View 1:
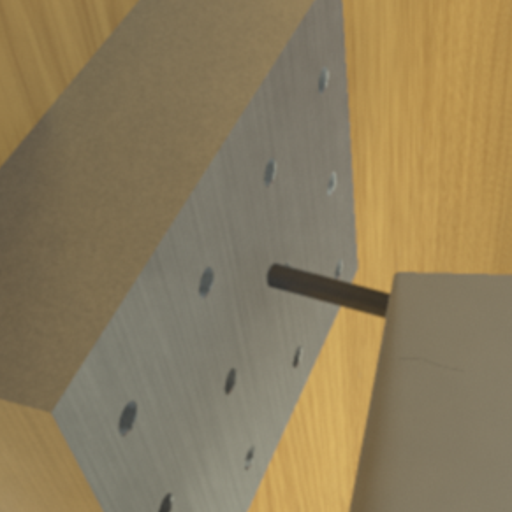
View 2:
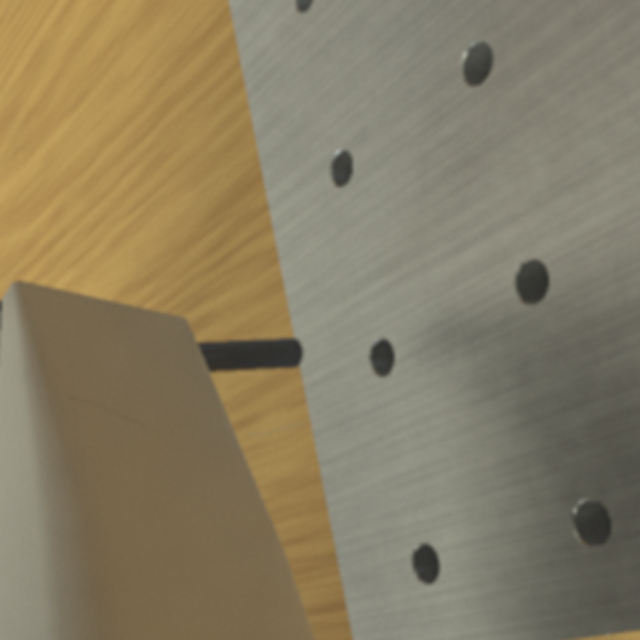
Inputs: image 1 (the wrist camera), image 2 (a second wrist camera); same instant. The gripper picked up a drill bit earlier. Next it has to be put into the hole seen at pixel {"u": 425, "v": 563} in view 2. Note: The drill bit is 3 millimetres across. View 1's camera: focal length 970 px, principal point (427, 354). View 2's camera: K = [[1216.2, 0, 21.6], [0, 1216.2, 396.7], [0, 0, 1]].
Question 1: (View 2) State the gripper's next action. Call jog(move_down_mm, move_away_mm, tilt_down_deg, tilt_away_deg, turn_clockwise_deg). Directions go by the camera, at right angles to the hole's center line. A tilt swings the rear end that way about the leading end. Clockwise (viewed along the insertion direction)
jog(20.9, -7.0, -2, 1, 0)
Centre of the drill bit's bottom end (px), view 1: (270, 274)
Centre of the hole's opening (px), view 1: (128, 418)
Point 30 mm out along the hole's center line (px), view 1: (393, 489)
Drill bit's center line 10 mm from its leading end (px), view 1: (349, 295)
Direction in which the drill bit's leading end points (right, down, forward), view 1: [-0.95, -0.26, 0.17]
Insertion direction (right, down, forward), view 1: [-0.96, -0.23, 0.16]
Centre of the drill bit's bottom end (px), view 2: (296, 352)
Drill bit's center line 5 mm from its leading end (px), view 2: (253, 354)
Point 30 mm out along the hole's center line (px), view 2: (141, 591)
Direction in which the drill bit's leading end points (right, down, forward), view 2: [0.92, -0.06, 0.38]
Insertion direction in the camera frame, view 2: [0.93, -0.03, 0.37]
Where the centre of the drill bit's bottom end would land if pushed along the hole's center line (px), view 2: (363, 351)
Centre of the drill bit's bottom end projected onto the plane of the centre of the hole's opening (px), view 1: (208, 259)
